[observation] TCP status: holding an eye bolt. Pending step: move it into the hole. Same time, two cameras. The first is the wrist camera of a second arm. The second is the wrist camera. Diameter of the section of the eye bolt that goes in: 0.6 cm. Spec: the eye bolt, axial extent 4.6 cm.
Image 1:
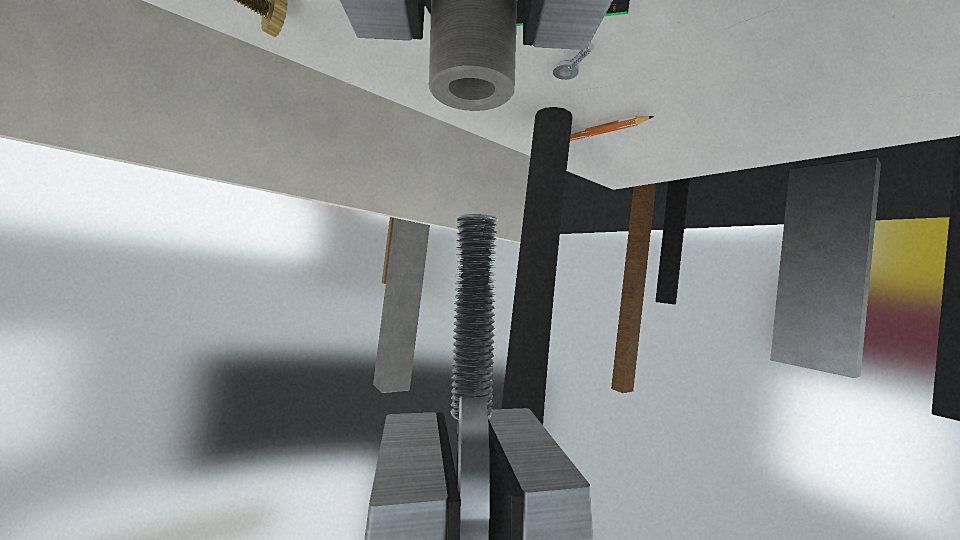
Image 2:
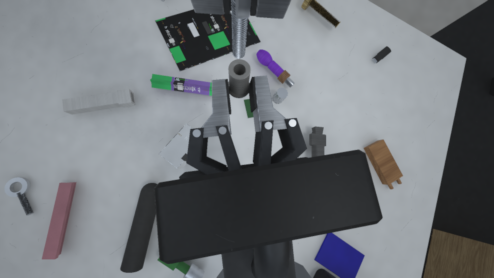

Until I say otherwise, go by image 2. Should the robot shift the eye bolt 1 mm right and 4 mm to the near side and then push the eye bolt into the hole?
Not yet. That move goes the wrong way. Move the eye bolt 1 mm right and 4 mm to the far side. Then push it straight in.
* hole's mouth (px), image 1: (471, 92)
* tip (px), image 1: (477, 217)
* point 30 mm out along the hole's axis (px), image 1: (465, 289)
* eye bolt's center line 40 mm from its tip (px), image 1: (468, 499)
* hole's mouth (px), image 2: (239, 68)
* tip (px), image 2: (238, 53)
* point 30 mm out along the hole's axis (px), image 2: (241, 28)
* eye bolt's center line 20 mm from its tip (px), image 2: (239, 17)
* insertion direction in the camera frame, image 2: [-0.06, 0.18, 0.98]
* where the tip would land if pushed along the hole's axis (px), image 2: (238, 75)
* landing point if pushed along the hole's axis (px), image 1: (481, 79)
